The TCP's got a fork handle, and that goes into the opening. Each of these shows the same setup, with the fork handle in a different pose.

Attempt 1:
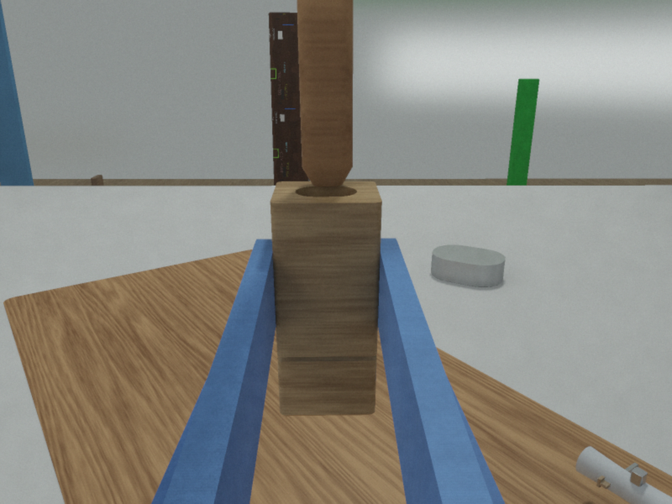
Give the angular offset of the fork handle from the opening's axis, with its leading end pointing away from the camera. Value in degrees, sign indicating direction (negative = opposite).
0
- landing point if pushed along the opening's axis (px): (327, 185)
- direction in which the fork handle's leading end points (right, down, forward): [0.01, 0.93, 0.36]

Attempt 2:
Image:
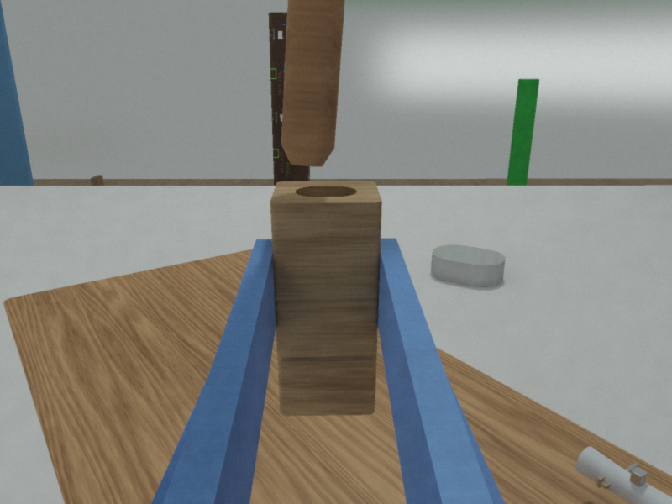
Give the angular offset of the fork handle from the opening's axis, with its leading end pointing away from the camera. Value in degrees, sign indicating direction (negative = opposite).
-7
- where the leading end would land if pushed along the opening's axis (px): (307, 191)
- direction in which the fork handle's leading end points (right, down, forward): [-0.07, 0.97, 0.25]

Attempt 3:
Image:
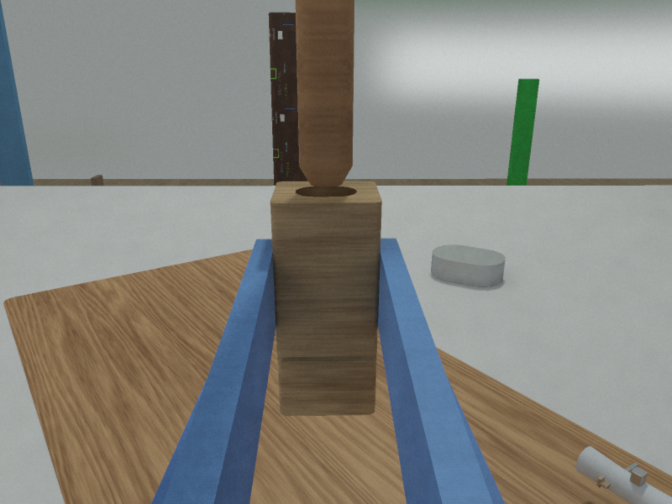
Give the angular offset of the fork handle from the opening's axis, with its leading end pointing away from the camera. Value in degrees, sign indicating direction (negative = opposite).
0
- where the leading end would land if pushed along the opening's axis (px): (326, 191)
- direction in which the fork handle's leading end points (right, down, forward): [0.00, 0.93, 0.36]

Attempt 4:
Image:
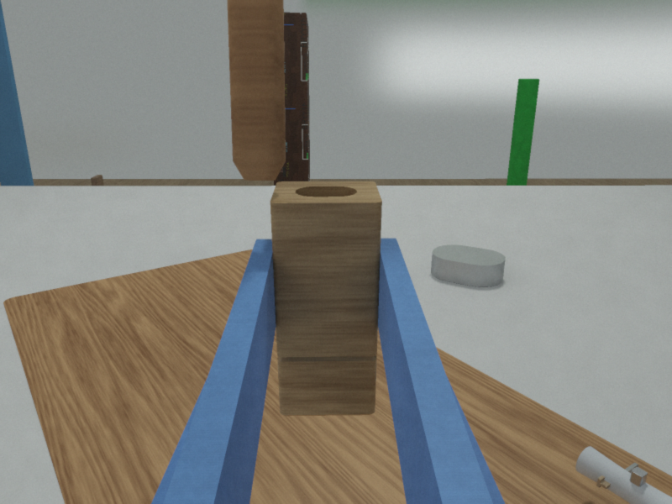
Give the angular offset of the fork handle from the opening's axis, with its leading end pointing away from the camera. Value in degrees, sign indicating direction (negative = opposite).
-8
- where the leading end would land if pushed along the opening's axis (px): (260, 191)
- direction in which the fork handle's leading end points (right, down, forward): [-0.01, 0.98, 0.22]

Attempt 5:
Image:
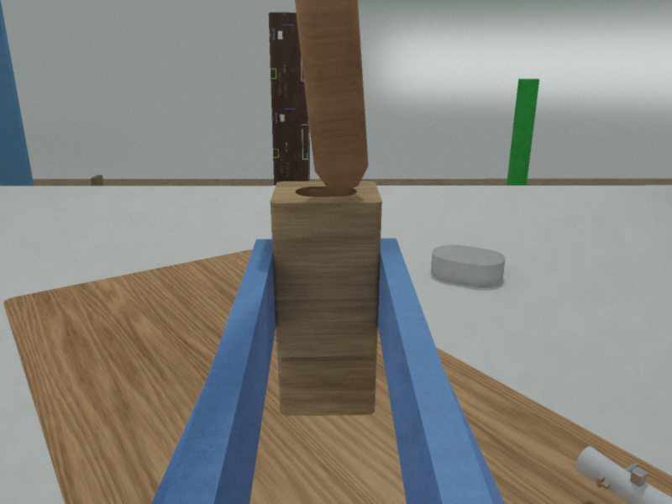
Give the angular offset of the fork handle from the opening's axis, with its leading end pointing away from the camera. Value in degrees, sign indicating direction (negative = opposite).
7
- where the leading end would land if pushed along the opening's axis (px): (342, 193)
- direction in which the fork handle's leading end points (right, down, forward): [0.09, 0.88, 0.47]

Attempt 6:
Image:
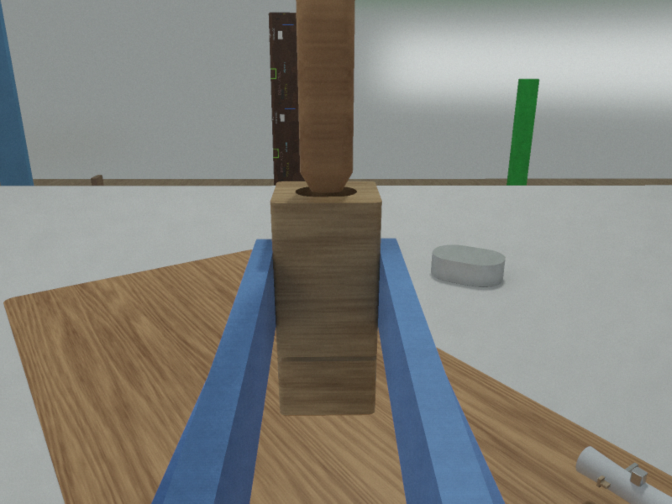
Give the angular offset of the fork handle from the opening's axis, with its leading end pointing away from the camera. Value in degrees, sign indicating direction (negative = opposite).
0
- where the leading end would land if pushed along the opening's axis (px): (326, 190)
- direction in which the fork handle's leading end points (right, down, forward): [0.00, 0.93, 0.36]

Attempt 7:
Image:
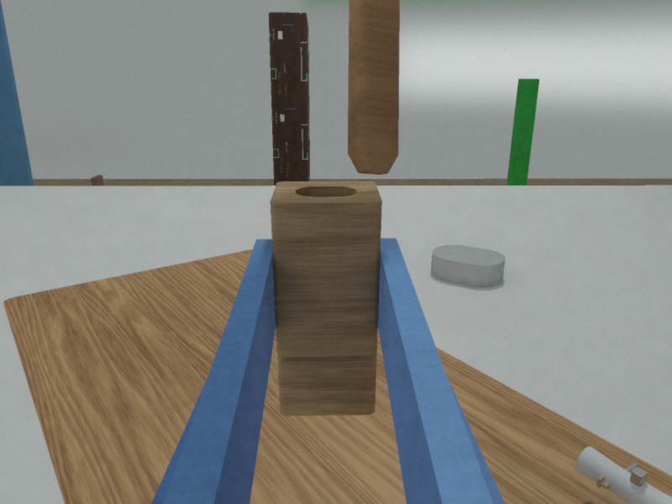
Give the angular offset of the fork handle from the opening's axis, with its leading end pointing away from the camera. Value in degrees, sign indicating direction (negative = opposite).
-21
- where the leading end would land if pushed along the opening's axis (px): (372, 191)
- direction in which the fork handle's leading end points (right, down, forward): [-0.01, 1.00, 0.00]

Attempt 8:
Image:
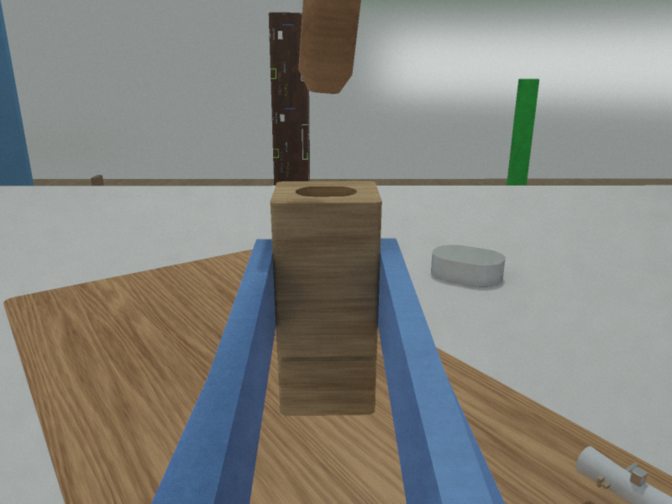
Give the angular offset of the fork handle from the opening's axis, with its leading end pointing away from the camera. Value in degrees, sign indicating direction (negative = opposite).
11
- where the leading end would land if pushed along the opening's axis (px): (324, 185)
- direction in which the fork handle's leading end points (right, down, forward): [-0.11, 0.85, 0.52]
